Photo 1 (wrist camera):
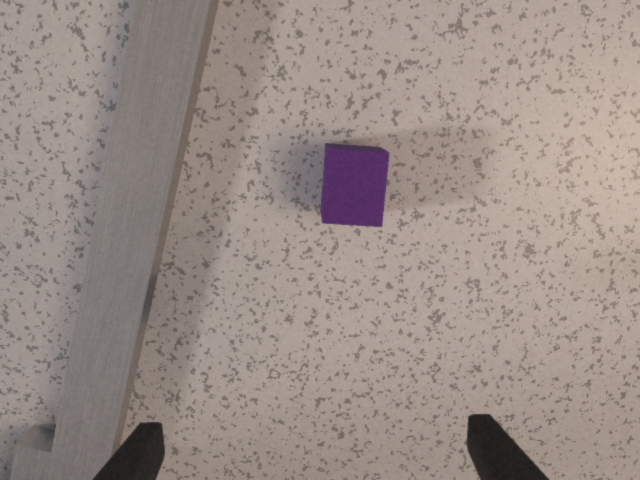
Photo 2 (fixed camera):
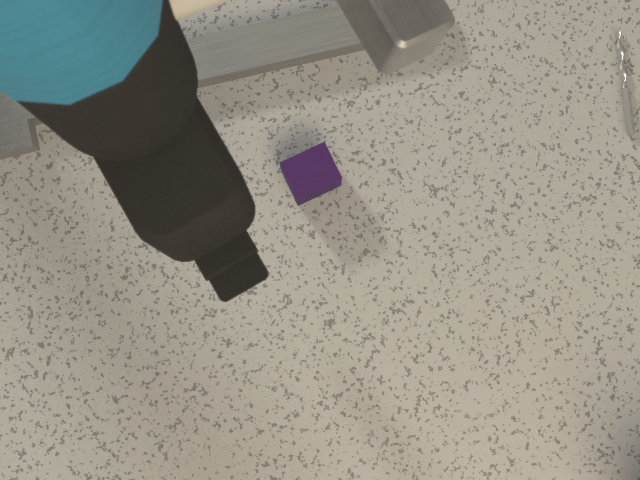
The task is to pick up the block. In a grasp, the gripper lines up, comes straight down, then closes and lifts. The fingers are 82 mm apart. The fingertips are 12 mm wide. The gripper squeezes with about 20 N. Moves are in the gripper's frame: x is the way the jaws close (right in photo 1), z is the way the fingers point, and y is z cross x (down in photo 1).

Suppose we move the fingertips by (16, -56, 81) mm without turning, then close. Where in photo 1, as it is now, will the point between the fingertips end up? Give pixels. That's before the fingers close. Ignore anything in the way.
(351, 182)

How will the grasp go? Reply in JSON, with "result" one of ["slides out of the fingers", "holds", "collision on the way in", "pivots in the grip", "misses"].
{"result": "holds"}

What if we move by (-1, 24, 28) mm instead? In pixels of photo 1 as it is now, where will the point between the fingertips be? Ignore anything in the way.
(314, 447)

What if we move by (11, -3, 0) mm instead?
(357, 423)

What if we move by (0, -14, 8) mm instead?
(314, 373)
